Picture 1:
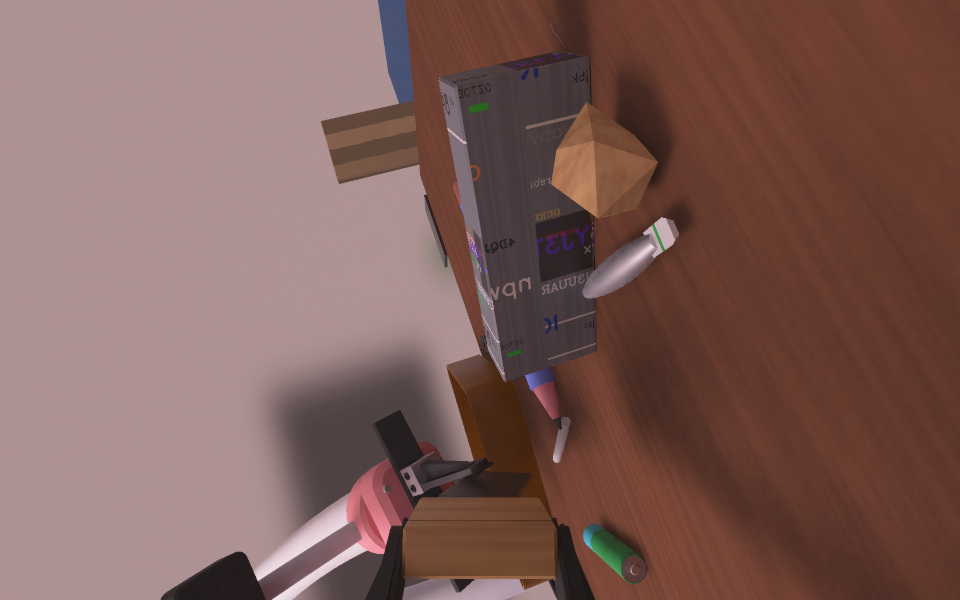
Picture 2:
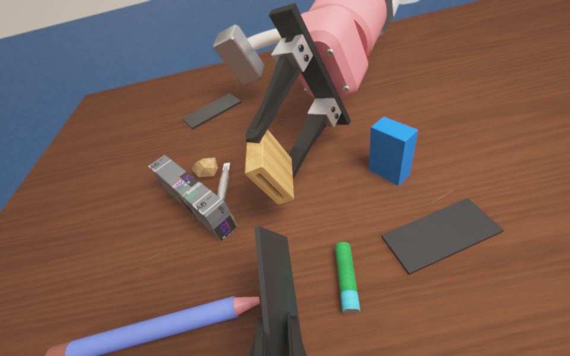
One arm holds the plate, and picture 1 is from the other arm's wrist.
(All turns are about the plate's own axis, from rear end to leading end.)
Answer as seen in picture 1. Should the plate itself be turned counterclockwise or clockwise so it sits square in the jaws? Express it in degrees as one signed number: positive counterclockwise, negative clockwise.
30
